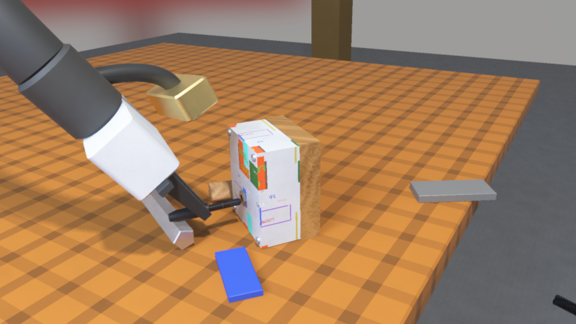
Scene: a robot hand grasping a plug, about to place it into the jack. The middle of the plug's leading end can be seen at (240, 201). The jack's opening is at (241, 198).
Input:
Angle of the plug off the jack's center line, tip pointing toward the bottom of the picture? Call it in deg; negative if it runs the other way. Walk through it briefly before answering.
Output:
Tip at (240, 201)
50 mm back along its center line: (185, 214)
If it were straight, that would be at (184, 213)
The difference has a component of 1.0 px toward the bottom of the picture
At about 1.16 px/mm, that's 1.0 / 1.16 = 0.9 mm
Its back end leans asin(0.9 / 50) = 1° that way, so its tip points toward the top of the picture
Answer: -1
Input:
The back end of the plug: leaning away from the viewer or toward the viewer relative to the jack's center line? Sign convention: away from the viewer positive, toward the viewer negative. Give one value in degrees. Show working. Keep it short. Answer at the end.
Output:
If it were straight, the plug would be seen about 75° from end-on
It's seen about 73° from end-on
Its back end leans 75 - 73 = 2° toward the viewer, so its tip points away from the viewer
Answer: -2
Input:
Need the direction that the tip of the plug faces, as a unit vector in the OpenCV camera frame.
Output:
[0.90, -0.19, 0.39]
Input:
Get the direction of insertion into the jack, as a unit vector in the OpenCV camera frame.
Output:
[0.92, -0.18, 0.36]
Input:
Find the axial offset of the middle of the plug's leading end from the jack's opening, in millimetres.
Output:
1.9 mm
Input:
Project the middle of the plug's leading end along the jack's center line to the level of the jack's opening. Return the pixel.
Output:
(242, 200)
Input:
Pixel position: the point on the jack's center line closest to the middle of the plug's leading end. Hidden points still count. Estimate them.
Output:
(239, 198)
